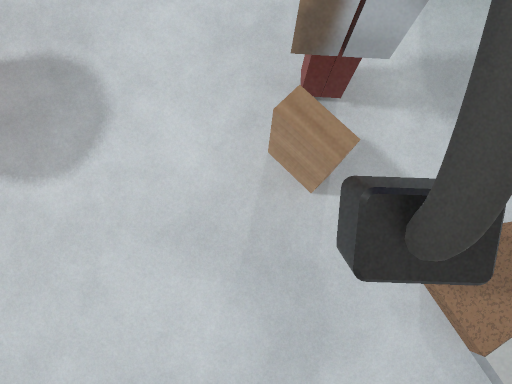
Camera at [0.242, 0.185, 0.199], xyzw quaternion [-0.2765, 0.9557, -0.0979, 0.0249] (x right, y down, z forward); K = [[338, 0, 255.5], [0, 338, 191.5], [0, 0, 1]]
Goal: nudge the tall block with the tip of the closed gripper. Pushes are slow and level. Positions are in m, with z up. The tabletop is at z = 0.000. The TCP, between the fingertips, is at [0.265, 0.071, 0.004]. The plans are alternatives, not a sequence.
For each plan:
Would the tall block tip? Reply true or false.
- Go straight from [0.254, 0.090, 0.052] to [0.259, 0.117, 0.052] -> true
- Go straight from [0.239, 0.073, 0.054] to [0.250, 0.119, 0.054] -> true
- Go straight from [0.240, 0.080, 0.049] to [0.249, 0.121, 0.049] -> true
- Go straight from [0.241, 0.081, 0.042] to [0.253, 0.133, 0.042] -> true
